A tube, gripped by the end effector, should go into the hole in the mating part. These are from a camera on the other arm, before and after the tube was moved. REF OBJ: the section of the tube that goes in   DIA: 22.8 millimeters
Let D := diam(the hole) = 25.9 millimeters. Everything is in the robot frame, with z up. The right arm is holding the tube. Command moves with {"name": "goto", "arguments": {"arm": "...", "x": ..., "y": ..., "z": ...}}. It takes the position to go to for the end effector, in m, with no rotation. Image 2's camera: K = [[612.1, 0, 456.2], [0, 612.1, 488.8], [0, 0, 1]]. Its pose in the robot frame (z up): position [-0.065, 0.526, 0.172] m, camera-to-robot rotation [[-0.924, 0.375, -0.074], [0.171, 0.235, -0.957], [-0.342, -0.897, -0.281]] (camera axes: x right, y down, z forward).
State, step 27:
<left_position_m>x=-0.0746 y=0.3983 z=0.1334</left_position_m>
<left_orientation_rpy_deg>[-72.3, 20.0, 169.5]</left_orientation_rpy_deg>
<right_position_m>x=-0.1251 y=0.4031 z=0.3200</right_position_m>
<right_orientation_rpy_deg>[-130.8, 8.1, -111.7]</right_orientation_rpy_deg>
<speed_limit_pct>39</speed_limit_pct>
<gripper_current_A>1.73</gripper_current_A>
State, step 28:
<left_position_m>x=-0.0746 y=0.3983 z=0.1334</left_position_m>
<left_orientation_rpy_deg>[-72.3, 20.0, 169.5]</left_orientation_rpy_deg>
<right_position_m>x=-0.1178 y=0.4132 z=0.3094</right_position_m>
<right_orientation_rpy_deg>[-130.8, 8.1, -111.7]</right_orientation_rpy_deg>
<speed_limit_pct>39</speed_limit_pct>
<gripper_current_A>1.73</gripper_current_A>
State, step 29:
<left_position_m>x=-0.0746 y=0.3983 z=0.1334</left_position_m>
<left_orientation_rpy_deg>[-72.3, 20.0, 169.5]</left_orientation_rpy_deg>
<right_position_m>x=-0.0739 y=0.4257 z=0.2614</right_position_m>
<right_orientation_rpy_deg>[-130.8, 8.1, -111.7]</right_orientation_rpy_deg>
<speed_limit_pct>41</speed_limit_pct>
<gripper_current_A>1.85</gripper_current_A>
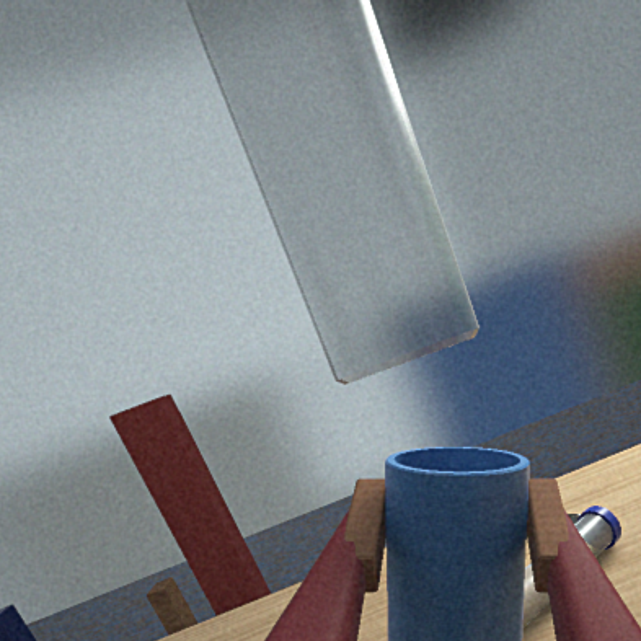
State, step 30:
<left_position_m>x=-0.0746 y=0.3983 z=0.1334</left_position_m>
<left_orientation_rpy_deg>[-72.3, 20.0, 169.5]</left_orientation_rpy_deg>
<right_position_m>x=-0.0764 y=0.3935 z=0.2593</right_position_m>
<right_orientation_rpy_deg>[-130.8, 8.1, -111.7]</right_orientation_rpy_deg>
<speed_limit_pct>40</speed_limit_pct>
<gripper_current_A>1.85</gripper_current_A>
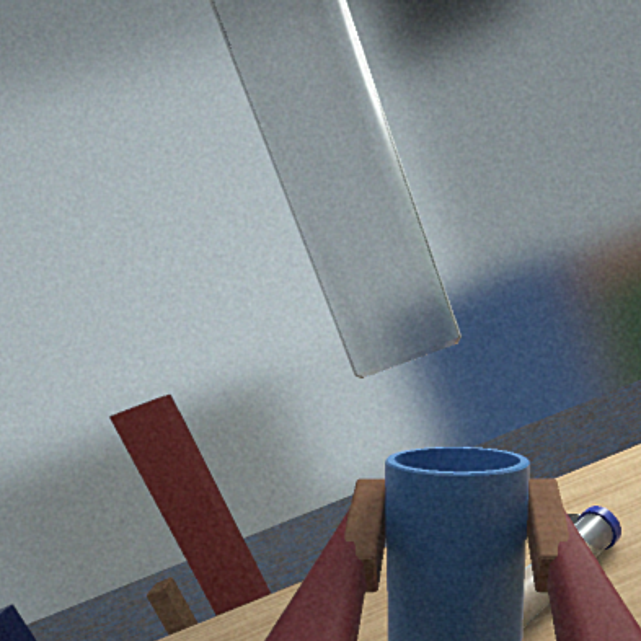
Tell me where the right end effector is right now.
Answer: x=-0.0764 y=0.3935 z=0.2593

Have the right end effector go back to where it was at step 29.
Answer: {"name": "goto", "arguments": {"arm": "right", "x": -0.0739, "y": 0.4257, "z": 0.2614}}

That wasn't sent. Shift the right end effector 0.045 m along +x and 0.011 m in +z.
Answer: {"name": "goto", "arguments": {"arm": "right", "x": -0.0314, "y": 0.3935, "z": 0.2703}}
